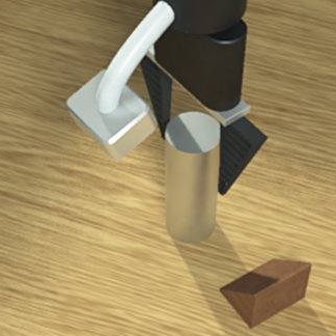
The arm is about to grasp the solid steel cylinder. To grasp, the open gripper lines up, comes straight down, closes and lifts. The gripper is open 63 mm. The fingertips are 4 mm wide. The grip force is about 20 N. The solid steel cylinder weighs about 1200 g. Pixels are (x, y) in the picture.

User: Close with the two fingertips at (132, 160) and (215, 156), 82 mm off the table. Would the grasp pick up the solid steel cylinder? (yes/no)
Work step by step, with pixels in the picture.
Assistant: Way in: a finger hits the solid steel cylinder at (218, 129).
Answer: no
